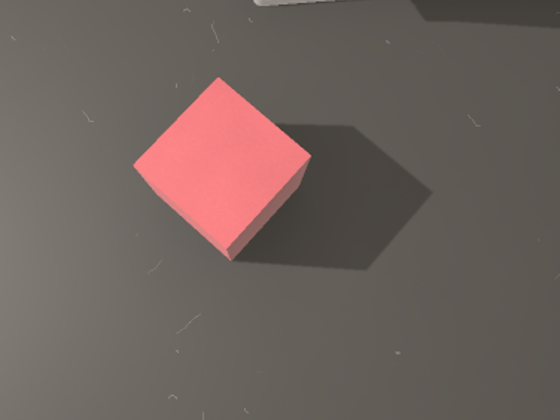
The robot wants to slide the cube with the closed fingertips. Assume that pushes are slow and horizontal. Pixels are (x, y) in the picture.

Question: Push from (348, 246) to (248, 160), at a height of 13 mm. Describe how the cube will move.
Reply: It slides, and turns counterclockwise by about 40° (seen from above).
